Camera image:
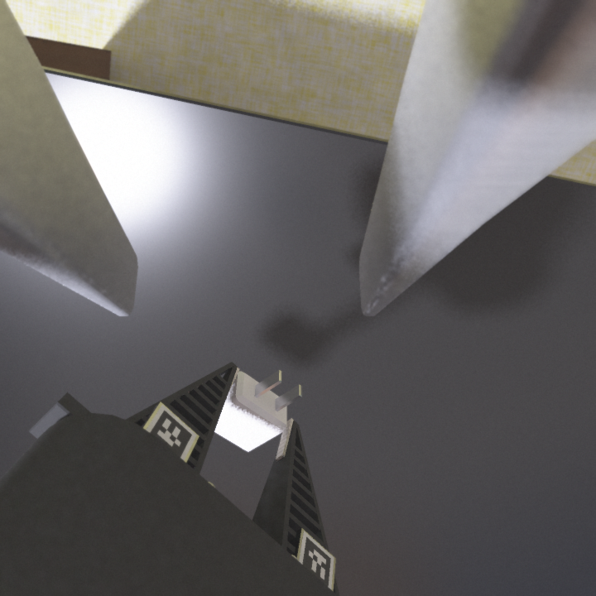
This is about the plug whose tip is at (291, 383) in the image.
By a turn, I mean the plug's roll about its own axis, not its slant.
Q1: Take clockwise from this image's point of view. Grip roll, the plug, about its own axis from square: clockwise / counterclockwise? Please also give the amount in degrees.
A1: counterclockwise, 17°
